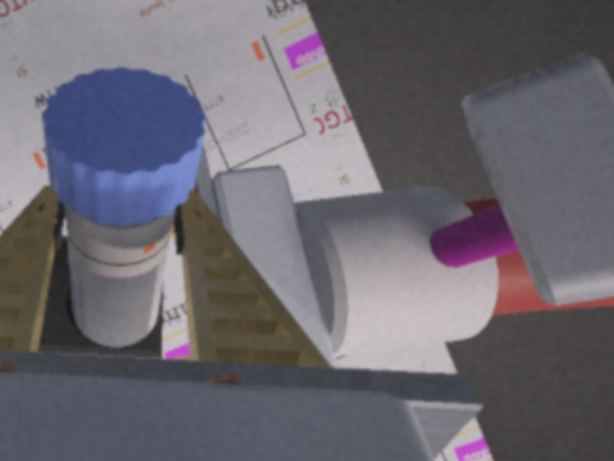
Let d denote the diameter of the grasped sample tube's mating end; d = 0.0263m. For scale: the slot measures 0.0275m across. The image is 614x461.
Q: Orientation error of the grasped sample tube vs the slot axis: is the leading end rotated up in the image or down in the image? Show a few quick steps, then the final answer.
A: Leading end at (115,308)
50 mm back along its center line: (119,205)
If it were straight, that would be at (116,279)
The difference has a component of 77.8 px up in the image
At about 4.2 px/mm, that's 77.8 / 4.2 = 18.5 mm
Its tail end leans asin(18.5 / 50) = 22° that way, so its leading end points down in the image
Answer: down
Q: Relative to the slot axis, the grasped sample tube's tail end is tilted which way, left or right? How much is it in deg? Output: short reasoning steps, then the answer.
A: Leading end at (115,308)
50 mm back along its center line: (119,205)
If it were straight, that would be at (116,279)
The difference has a component of 4.2 px right
At about 4.32 px/mm, that's 4.2 / 4.32 = 1.0 mm
Its tail end leans asin(1.0 / 50) = 1° that way, so its leading end points left
Answer: right, 1°
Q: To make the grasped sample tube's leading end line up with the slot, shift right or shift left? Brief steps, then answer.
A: Leading end at (115,308), slot at (107,298)
Gap along the axis ≈ 4.5 mm
Pushed straight in, it lands at (115,310)
Its miss has a component of 7.3 px right
Scale that way ≈ 3.1 px/mm
Offset = 7.3 / 3.1 = 2.4 mm
Answer: left
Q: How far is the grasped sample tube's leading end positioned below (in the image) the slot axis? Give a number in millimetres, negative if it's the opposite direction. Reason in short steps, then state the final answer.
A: Leading end at (115,308), slot at (107,298)
Gap along the axis ≈ 4.5 mm
Pushed straight in, it lands at (115,310)
Its miss has a component of 11.9 px down in the image
Scale that way ≈ 3.14 px/mm
Offset = 11.9 / 3.14 = 3.8 mm
Answer: 3.8
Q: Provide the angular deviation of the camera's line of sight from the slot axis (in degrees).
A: 8°
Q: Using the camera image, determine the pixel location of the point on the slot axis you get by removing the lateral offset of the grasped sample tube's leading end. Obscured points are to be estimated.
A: (107,296)
